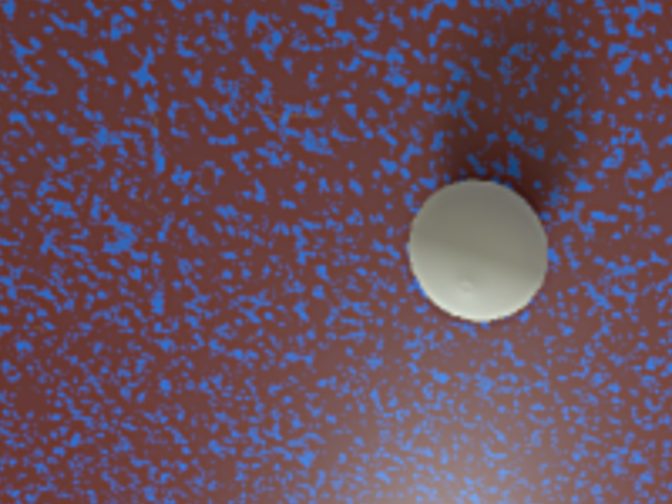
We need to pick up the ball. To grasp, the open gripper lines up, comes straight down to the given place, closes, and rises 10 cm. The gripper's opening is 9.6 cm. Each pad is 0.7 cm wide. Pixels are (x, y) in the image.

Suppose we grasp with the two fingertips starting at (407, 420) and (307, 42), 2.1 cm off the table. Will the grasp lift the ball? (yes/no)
no
